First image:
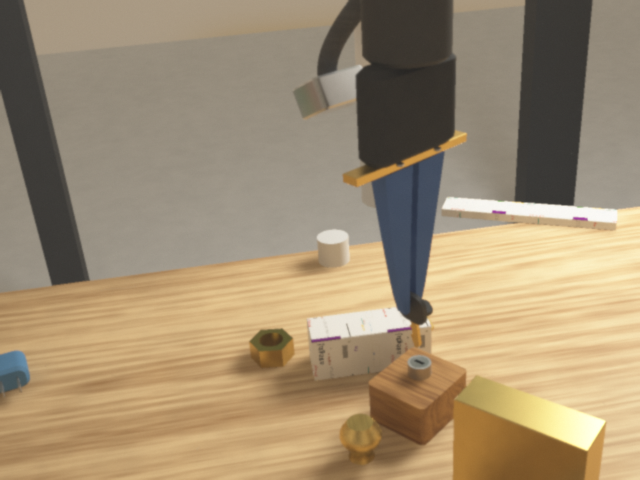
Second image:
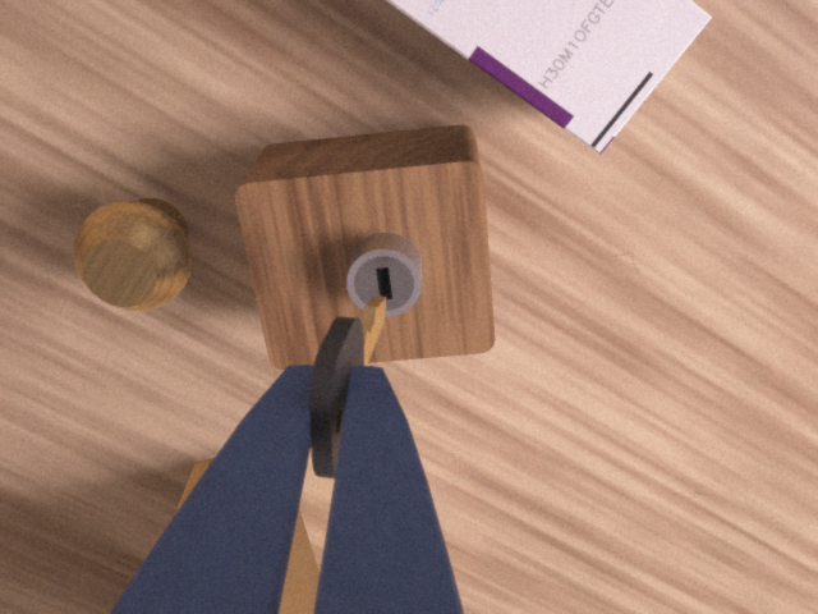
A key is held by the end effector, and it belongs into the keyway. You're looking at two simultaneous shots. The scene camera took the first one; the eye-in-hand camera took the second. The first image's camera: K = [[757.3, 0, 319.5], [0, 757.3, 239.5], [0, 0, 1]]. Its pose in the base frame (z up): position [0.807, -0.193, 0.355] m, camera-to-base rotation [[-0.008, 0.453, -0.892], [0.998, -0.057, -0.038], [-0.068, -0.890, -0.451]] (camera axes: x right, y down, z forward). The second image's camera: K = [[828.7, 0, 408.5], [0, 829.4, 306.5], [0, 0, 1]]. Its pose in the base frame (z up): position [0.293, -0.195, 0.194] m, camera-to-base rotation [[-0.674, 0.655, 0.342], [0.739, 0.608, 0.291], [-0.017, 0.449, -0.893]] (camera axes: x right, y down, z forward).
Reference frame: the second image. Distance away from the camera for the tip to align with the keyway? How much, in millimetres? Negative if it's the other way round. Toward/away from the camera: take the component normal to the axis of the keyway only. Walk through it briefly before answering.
The second image: tip at [380, 301], keyway at [384, 283]
The first image: tip at [416, 346], keyway at [419, 362]
Let g be the gap along the axis, d the offset away from the second image's camera, and s the offset to the right in the second image
s ≈ -0.5 mm
In the second image it looks 3.7 mm out along the axis: 0.43 g + 0.9 d = 3.7
In the first image it looks 11.2 mm out along the axis: 0.81 g - 0.44 d + 0.39 s = 11.2
Solving: g = 12.9 mm, d = -2.1 mm
=> 2.1
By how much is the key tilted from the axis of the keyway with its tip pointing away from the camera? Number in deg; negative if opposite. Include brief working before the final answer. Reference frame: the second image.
Tip at [380, 301]
30 mm back along its center line: [347, 377]
If it were straight, that would be at [371, 375]
The difference has a component of 5.3 px away from the camera
At about 4.77 px/mm, that's 5.3 / 4.77 = 1.1 mm
Its tail end leans asin(1.1 / 30) = 2° that way, so its tip points towards the camera
=> -2
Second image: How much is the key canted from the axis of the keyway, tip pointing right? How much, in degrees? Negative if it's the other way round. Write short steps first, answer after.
Tip at [380, 301]
30 mm back along its center line: [347, 377]
If it were straight, that would be at [371, 375]
The difference has a component of 24.3 px left
At about 5.58 px/mm, that's 24.3 / 5.58 = 4.4 mm
Its tail end leans asin(4.4 / 30) = 8° that way, so its tip points right
=> 8
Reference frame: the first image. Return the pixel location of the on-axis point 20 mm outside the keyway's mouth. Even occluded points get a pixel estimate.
[419, 339]
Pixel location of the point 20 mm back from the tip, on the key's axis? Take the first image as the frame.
[414, 325]
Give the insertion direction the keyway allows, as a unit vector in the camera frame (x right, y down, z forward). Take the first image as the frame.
[0.07, 0.89, 0.45]
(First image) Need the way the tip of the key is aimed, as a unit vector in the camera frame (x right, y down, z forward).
[0.16, 0.82, 0.55]
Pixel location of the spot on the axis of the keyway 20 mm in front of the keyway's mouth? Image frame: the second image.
[379, 325]
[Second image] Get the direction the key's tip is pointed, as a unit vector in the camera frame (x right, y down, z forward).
[0.17, -0.46, 0.87]
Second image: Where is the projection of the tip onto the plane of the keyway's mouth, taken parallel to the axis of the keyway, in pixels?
[382, 275]
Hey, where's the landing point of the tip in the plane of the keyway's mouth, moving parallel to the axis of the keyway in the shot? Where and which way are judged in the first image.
[416, 361]
